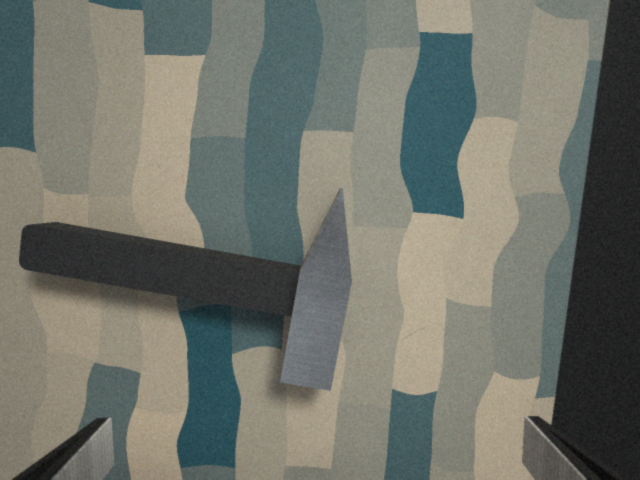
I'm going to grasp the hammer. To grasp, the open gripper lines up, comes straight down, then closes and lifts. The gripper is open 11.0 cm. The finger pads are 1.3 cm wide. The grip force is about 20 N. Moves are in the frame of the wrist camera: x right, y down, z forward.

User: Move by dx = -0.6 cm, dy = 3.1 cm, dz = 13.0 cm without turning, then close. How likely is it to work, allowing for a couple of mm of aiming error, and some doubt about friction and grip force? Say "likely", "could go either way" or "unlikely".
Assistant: unlikely

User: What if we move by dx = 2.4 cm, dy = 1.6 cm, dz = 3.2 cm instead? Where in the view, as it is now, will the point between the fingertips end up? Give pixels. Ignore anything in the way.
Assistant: (387, 441)

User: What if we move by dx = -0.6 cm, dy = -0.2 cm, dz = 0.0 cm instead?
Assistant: (296, 431)
